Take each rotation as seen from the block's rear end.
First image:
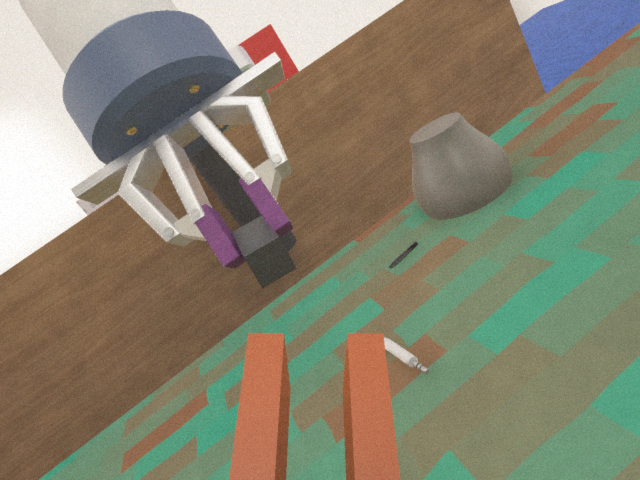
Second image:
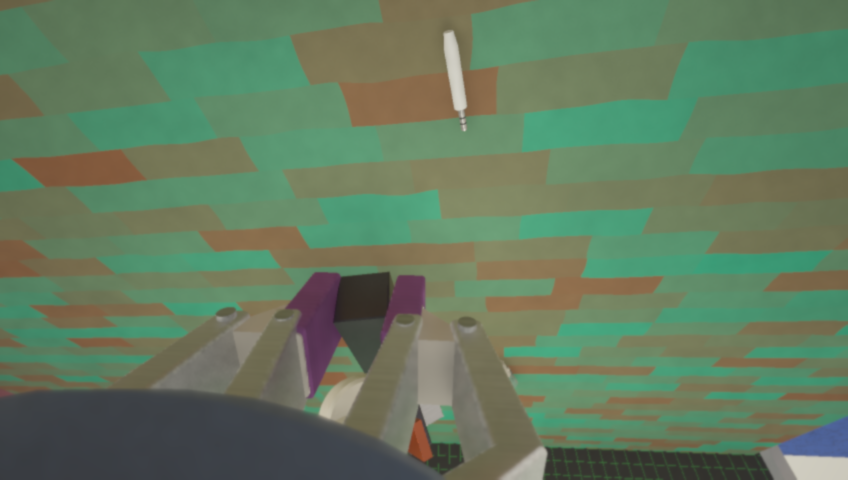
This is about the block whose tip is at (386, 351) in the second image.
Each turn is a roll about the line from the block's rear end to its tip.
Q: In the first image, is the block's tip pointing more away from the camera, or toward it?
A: Toward
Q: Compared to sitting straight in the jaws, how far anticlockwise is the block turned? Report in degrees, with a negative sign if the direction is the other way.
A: 6
